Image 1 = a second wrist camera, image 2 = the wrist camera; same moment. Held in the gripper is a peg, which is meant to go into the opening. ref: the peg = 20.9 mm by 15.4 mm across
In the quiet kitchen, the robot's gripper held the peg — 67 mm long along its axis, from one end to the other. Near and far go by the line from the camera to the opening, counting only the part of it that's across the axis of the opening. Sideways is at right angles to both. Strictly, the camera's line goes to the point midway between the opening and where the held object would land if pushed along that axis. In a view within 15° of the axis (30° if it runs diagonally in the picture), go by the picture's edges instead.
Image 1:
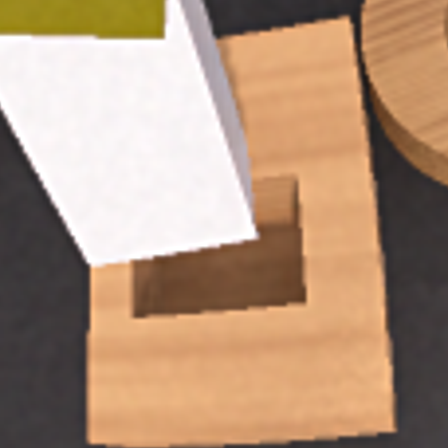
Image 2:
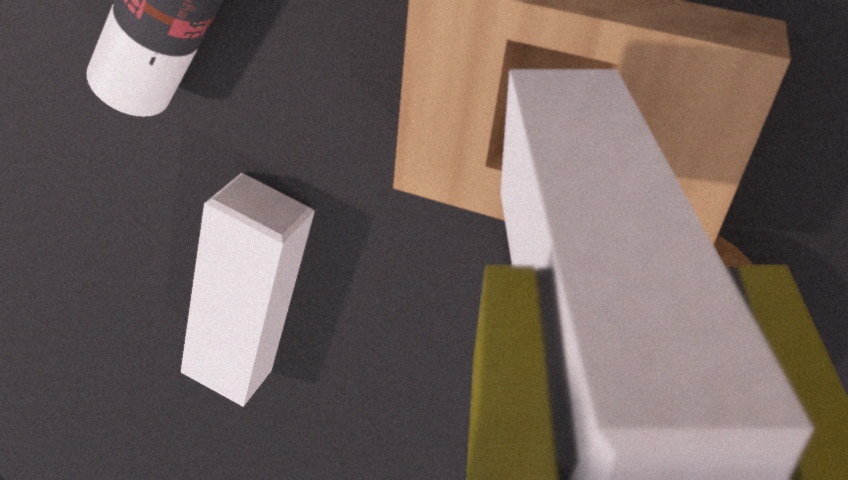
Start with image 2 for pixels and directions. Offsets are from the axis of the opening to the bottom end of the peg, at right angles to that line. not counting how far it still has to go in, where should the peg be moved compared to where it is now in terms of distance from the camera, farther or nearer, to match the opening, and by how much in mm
farther, 3.7 mm

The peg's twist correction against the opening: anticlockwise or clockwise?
The twist correction is clockwise.

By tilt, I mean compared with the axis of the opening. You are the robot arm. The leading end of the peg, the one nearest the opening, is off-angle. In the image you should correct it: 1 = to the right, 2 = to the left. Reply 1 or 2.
1

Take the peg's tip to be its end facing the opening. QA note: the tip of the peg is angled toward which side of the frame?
Left
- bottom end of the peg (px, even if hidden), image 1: [174, 210]
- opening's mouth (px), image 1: [215, 246]
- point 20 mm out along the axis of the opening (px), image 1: [177, 205]
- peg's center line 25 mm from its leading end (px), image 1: [115, 72]
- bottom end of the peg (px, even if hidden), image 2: [554, 130]
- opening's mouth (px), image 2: [547, 119]
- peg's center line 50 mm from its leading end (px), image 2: [629, 369]
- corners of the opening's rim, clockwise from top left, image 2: [506, 39], [619, 64], [584, 193], [485, 166]
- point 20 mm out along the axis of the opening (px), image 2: [517, 173]
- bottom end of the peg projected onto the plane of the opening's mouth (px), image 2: [567, 106]
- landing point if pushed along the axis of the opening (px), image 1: [192, 230]

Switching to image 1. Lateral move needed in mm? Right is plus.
3.1 mm

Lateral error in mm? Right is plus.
-3.1 mm
